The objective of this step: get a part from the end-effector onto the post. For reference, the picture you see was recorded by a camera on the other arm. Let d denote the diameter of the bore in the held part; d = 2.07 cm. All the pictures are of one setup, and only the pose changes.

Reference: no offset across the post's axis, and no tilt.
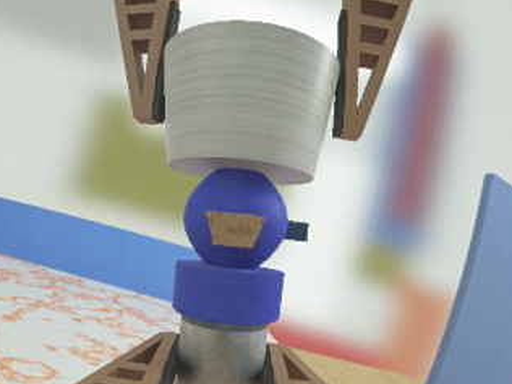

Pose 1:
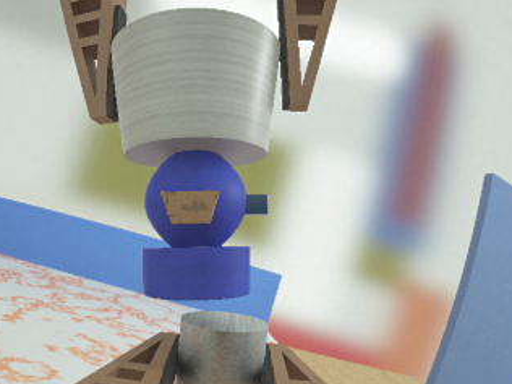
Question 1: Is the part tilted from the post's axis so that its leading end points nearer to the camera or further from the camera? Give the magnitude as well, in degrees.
Nearer, 1 degree
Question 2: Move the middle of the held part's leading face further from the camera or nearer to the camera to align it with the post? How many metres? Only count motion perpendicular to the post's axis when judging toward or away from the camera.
Nearer, 0.001 m
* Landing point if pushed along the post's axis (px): [194, 316]

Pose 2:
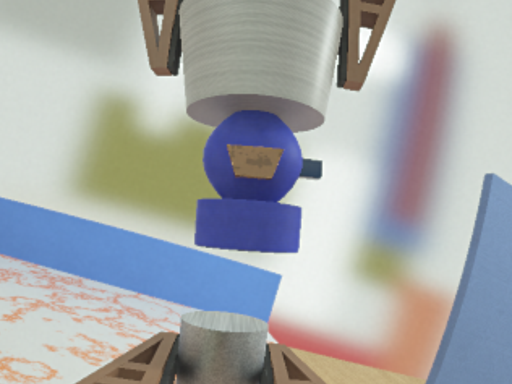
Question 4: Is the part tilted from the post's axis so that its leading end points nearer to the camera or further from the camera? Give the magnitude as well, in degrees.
Further, 1 degree
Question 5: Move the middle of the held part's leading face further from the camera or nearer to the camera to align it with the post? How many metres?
Nearer, 0.004 m
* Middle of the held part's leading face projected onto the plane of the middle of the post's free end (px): [238, 318]

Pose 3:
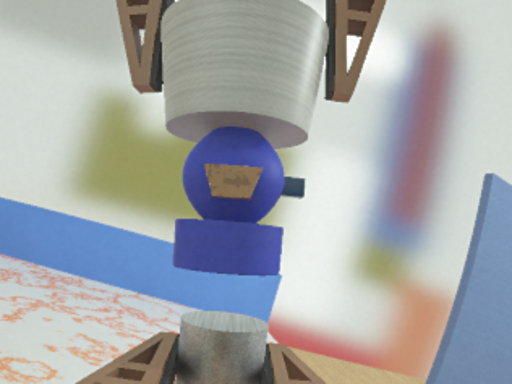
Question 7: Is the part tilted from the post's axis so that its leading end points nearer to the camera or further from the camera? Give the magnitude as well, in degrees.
0 degrees
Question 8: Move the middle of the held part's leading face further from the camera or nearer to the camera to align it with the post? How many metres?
Nearer, 0.002 m
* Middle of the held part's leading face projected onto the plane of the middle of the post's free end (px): [220, 318]

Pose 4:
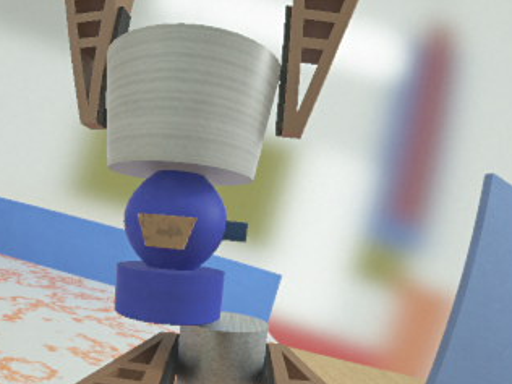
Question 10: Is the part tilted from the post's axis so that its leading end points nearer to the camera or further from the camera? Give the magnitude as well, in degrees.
0 degrees
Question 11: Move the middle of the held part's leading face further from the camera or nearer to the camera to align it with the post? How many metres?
Nearer, 0.001 m
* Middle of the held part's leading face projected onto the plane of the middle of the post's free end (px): [167, 314]

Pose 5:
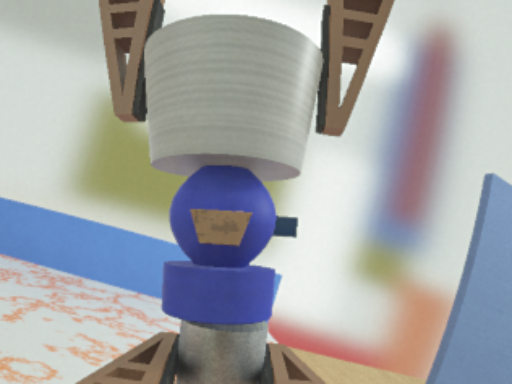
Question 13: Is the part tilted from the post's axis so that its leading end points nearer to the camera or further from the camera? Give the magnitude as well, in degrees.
0 degrees
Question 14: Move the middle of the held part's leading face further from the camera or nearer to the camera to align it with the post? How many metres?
Further, 0.002 m
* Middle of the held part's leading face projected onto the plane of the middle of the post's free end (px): [215, 321]

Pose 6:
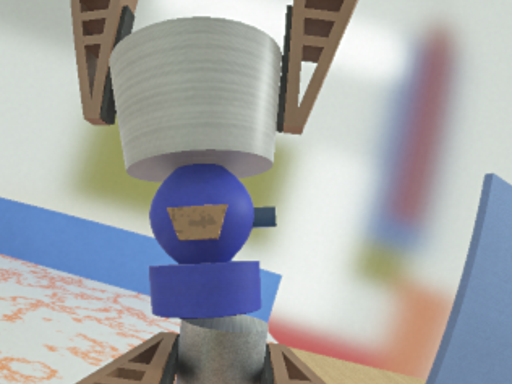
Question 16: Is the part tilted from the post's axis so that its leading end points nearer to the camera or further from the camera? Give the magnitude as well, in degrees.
Nearer, 3 degrees
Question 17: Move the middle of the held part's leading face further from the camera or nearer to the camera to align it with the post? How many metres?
Further, 0.002 m
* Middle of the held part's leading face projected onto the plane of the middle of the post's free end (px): [205, 320]
